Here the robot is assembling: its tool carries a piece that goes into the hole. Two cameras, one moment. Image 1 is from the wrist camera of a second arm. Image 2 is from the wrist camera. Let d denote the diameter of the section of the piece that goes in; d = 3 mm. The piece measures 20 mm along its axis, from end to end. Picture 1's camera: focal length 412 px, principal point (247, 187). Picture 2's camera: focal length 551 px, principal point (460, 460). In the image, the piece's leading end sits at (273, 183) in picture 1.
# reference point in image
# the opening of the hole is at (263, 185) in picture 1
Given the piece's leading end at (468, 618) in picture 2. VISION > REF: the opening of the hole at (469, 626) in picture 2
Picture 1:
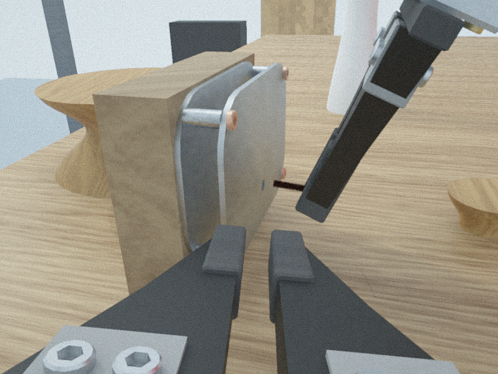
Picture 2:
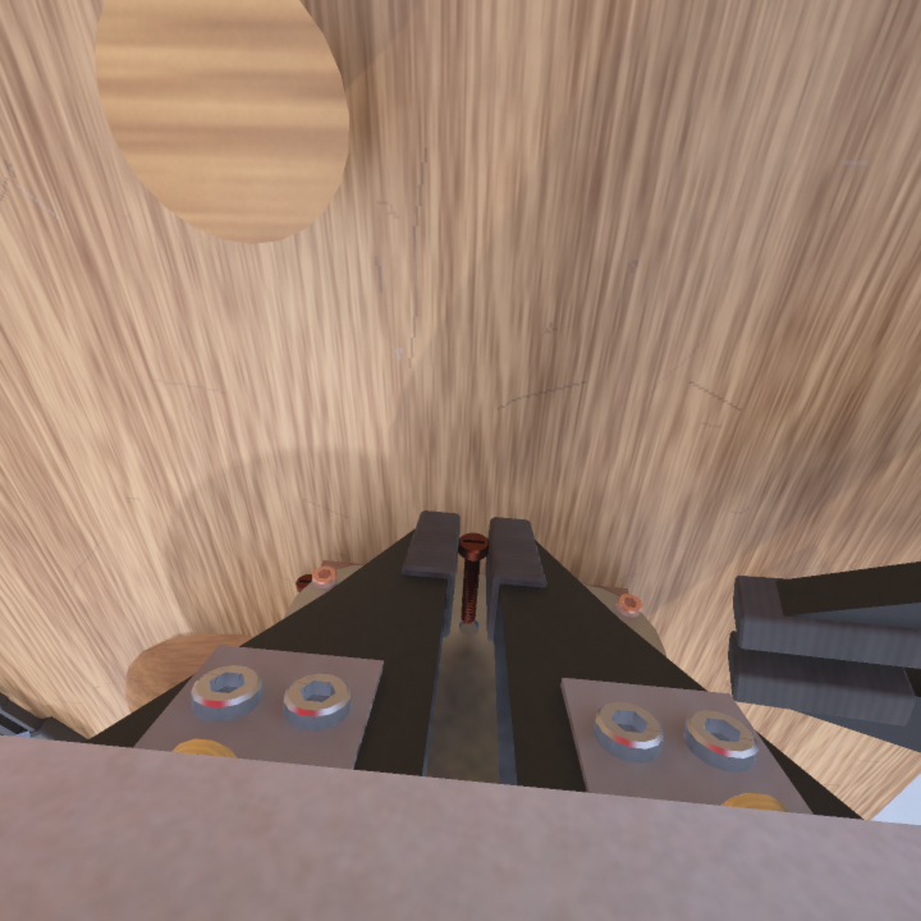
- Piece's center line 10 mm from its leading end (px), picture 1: (300, 187)
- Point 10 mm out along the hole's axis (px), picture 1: (289, 188)
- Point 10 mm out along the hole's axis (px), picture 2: (473, 594)
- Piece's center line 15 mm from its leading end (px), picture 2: (472, 561)
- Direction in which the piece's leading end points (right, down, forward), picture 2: [-0.05, 0.85, 0.52]
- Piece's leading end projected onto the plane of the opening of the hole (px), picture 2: (466, 631)
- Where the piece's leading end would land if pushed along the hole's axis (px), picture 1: (263, 182)
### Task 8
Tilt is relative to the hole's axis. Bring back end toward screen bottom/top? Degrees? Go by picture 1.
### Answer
Toward screen top, 3°
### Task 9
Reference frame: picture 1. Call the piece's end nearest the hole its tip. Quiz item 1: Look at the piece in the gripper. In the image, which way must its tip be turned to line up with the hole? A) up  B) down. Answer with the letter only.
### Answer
B
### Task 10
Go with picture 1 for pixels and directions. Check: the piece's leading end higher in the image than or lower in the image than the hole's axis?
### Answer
Higher
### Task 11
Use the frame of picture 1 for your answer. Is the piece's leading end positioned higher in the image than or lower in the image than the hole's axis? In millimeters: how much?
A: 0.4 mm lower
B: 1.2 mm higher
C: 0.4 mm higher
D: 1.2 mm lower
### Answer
B
